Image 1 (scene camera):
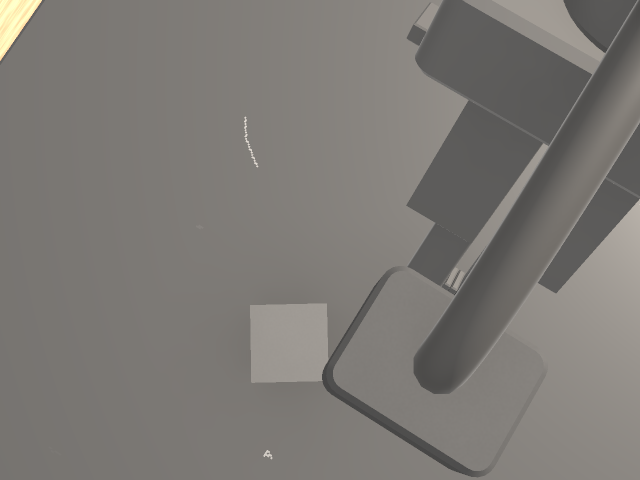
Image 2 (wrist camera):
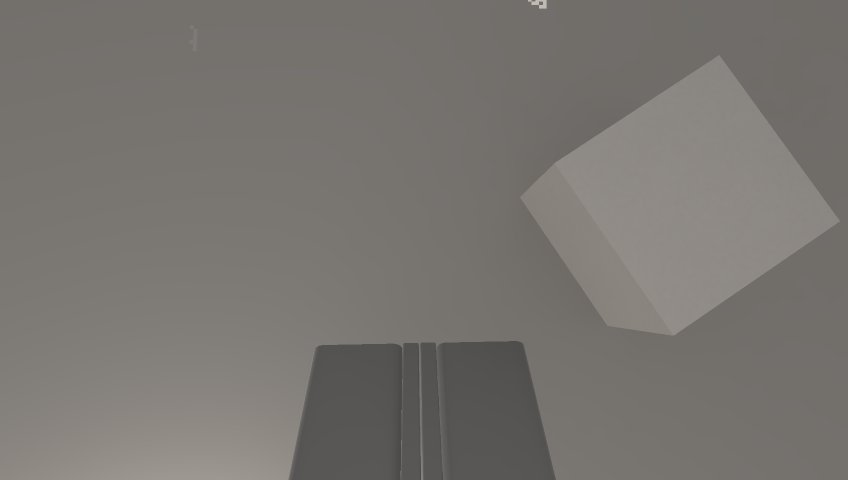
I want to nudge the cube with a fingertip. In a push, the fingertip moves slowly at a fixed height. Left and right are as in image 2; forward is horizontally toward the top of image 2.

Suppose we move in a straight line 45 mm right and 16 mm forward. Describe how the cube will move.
It slides, and turns counterclockwise by about 60° (seen from above).

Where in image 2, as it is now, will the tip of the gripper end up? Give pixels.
[702, 259]

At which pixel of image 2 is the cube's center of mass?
[656, 207]

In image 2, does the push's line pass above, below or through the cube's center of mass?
Below it
